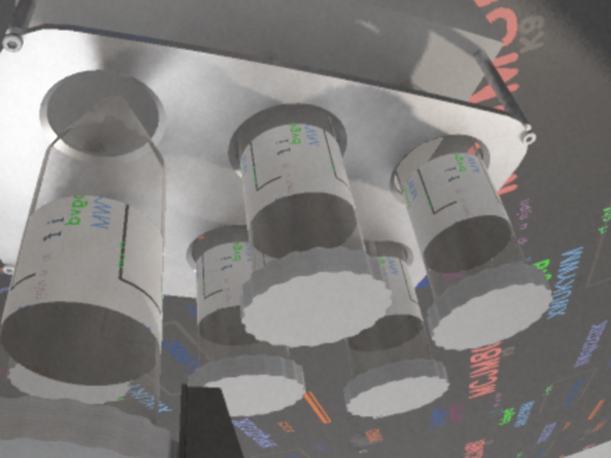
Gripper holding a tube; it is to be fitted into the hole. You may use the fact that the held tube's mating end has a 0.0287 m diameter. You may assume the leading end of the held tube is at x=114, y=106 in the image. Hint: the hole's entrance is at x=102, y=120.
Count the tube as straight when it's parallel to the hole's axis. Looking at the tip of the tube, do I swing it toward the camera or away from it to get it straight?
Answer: Toward

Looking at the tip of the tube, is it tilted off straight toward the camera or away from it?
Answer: Away

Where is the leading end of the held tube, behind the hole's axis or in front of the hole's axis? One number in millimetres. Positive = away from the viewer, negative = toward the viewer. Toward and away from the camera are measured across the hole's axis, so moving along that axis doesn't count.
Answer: -8

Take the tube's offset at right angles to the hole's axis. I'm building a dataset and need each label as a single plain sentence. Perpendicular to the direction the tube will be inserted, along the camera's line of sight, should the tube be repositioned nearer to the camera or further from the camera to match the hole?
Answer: It should be repositioned further from the camera.

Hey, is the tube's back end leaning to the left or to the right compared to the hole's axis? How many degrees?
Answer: Left, 2°

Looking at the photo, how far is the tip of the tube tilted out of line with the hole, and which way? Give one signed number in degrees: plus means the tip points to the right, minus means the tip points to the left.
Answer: 2°

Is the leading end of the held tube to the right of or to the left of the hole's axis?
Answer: Right

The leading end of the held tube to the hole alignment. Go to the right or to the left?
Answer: Left
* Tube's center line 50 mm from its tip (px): x=92, y=253
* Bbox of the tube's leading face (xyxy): [101, 95, 128, 117]
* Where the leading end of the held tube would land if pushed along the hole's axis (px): x=115, y=100
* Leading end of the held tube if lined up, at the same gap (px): x=101, y=127
